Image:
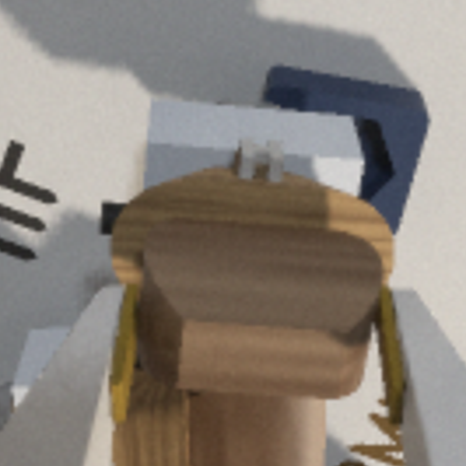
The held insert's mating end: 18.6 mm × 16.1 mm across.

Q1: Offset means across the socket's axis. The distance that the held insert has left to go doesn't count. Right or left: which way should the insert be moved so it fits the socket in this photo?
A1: right

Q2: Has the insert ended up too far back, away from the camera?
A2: No

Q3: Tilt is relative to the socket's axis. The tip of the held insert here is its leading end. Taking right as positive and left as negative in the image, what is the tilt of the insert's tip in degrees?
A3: -3°

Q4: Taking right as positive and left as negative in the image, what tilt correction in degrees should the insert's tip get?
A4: 3°

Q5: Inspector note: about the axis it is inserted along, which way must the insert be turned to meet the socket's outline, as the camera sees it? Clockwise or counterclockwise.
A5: clockwise

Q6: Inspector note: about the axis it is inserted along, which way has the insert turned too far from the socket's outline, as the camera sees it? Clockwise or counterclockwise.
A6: counterclockwise

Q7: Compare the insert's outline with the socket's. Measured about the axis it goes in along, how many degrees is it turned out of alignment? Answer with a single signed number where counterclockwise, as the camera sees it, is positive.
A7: +5 degrees
